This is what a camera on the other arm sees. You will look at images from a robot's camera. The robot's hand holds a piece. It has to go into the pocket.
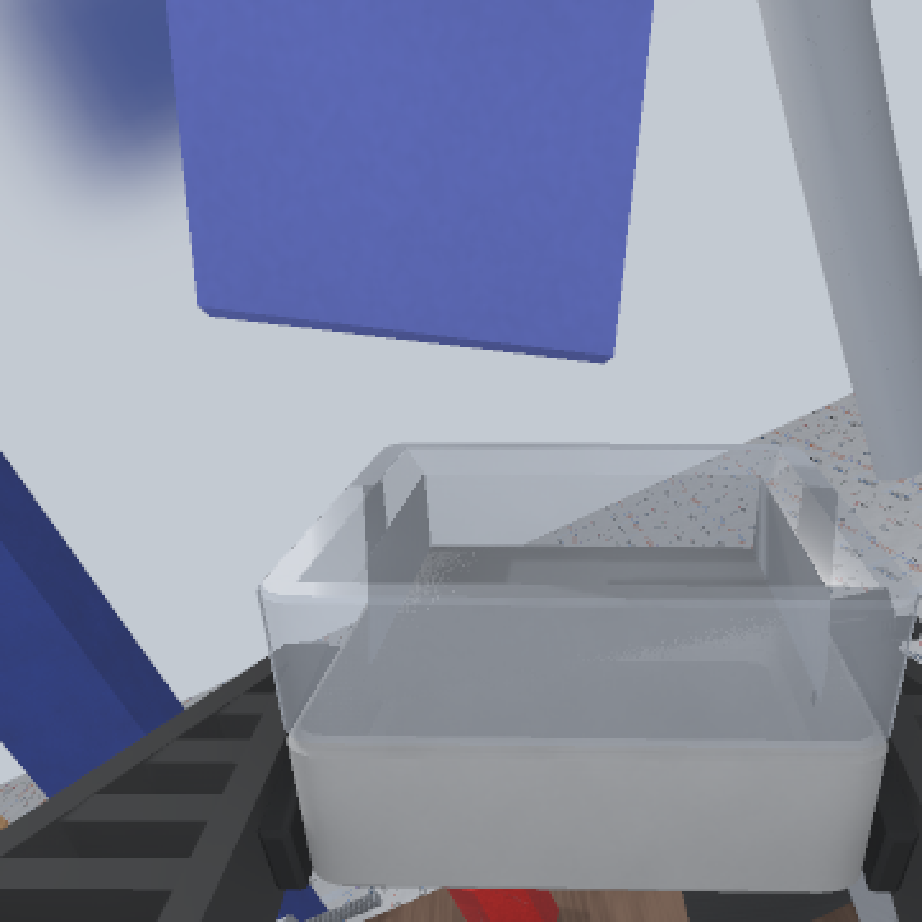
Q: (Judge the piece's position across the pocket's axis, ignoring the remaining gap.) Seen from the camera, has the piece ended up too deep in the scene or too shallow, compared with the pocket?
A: Too deep
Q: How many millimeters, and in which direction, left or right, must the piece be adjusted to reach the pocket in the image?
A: 11 mm, right
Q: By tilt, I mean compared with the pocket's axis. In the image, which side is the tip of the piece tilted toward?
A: Left
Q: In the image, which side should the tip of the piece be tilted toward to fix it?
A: Right
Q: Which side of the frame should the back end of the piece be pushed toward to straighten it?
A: Left
